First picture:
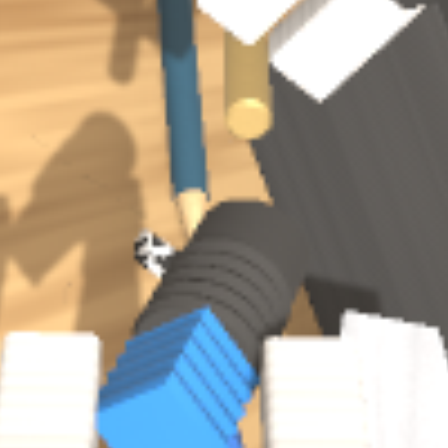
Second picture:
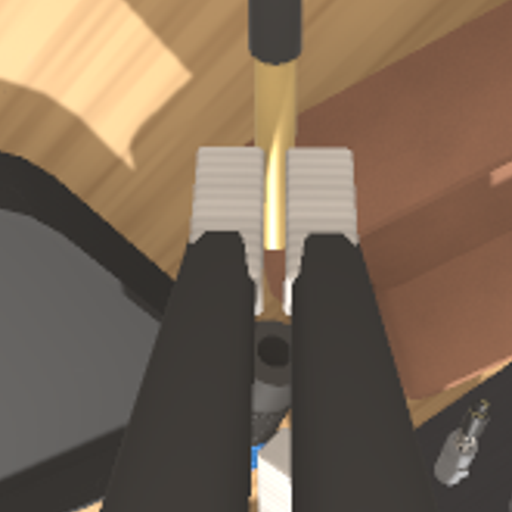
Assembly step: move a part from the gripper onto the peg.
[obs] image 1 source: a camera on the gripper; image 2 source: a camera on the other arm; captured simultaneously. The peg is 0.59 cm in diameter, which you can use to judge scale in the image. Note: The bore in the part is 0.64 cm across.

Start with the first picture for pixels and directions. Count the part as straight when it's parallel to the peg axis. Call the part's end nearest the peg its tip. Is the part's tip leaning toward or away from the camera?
It's leaning away from the camera.
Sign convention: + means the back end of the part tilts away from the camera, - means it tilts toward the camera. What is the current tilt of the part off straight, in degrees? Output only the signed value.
-5
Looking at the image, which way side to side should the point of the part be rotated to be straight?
Left
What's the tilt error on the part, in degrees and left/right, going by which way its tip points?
17° right
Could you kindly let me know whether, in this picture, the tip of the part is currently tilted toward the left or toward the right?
The tip is tilted toward the right.
